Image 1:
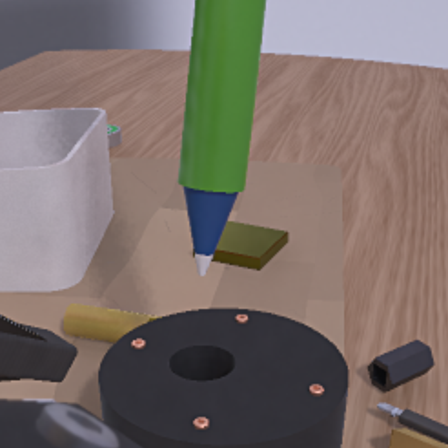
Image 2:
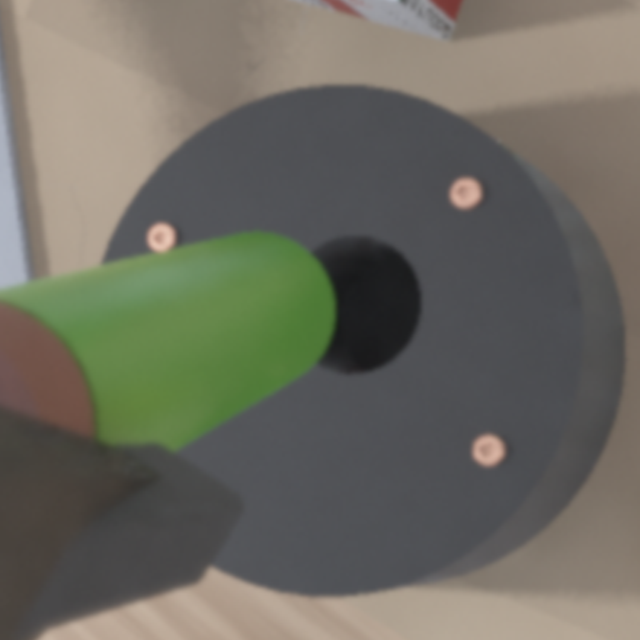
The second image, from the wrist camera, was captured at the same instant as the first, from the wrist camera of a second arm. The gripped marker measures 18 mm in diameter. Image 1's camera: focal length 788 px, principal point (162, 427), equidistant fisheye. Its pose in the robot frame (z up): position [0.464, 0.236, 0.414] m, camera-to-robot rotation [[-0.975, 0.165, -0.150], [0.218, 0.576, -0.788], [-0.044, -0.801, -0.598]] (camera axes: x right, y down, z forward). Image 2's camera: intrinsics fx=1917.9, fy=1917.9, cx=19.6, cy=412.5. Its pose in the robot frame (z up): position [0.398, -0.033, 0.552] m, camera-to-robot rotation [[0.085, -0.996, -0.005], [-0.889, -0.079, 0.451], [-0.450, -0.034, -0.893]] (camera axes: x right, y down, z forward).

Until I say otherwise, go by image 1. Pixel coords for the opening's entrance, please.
(202, 362)
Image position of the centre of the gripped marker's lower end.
(201, 274)
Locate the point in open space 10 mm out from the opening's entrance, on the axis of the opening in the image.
(201, 332)
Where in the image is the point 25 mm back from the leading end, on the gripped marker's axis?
(211, 185)
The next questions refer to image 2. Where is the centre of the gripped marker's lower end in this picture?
(300, 292)
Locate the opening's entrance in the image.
(353, 304)
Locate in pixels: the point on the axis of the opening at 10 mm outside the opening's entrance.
(331, 298)
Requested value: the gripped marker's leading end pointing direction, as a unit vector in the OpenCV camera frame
[0.34, -0.14, 0.93]
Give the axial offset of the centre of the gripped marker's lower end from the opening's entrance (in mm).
27
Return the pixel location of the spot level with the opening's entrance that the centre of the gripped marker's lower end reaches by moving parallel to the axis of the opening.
(363, 310)
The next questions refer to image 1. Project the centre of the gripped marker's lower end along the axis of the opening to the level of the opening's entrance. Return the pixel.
(203, 359)
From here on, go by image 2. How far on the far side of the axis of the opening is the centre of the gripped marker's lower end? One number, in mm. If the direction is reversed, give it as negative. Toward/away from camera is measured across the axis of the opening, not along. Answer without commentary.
-2
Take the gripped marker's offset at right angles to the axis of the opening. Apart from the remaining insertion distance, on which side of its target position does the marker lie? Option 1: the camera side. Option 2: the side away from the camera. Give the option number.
1
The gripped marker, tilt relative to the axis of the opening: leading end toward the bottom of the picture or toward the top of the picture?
Up
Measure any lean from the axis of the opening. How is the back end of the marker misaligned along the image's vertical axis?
Tilted down
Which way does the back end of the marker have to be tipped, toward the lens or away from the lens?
Away from the lens
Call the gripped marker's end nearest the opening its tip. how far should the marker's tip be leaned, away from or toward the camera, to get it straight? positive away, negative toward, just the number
-9°
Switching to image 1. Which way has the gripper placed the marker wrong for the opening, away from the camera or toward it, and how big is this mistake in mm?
Away from the camera, 2 mm.
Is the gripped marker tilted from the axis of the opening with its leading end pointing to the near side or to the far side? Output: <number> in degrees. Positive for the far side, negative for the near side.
-10
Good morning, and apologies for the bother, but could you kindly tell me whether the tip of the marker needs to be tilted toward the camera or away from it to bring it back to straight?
Away
